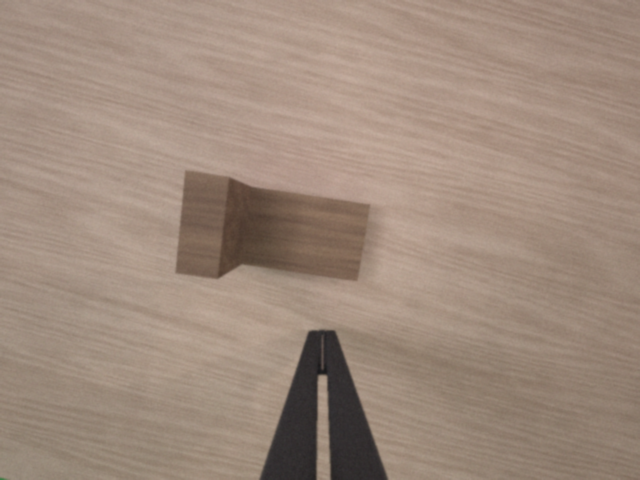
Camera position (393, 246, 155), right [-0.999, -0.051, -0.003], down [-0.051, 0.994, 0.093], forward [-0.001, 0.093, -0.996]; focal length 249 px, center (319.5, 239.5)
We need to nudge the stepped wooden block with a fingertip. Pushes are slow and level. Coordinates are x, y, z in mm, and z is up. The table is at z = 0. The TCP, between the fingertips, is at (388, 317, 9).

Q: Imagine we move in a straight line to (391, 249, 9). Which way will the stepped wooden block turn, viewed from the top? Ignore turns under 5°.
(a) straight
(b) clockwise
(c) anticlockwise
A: c

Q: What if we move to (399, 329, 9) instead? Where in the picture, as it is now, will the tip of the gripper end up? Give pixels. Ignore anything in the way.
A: (303, 352)

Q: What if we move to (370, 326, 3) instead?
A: (348, 345)

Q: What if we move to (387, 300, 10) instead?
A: (325, 309)

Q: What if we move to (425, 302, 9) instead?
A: (261, 307)

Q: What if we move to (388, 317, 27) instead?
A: (322, 349)
